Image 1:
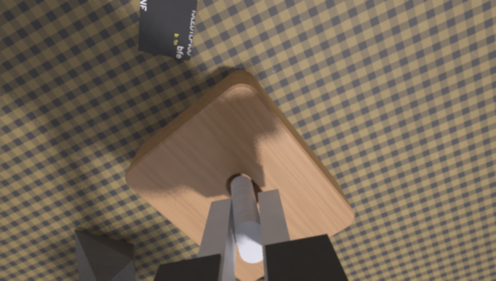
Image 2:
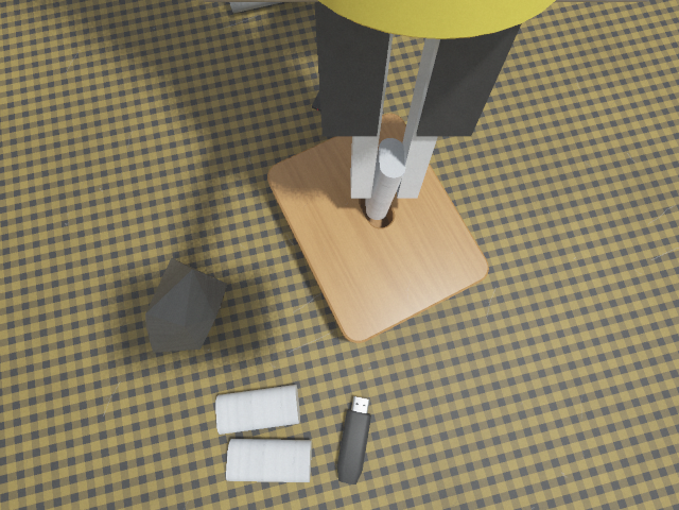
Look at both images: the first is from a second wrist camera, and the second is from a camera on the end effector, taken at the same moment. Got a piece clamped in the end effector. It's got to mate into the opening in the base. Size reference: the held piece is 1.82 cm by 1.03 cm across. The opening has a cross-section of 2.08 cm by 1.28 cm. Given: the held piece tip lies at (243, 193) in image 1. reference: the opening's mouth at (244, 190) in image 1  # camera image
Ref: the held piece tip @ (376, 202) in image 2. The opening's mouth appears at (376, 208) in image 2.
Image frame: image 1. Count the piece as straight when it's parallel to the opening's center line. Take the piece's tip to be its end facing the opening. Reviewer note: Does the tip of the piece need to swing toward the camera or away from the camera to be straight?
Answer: The tip needs to swing 8° toward the camera.
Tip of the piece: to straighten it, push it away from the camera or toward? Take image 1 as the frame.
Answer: Toward
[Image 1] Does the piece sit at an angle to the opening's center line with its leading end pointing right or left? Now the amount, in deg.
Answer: 3° left
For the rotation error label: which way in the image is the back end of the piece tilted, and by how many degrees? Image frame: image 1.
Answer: Right, 3°
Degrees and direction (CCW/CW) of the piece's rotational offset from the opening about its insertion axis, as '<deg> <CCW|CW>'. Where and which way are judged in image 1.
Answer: 27 CW
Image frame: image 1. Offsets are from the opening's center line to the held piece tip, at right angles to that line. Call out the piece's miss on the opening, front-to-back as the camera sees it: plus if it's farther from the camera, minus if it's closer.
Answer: -1.2 mm
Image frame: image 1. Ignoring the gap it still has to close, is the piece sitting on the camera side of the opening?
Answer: Yes
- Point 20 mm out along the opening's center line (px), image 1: (246, 217)
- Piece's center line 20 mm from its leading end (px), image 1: (246, 215)
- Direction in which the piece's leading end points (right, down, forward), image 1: [-0.09, -0.31, 0.95]
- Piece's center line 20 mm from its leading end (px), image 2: (383, 181)
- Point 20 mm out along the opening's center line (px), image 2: (380, 193)
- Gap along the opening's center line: 3.8 mm
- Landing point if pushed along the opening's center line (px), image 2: (375, 205)
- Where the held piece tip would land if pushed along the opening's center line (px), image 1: (243, 188)
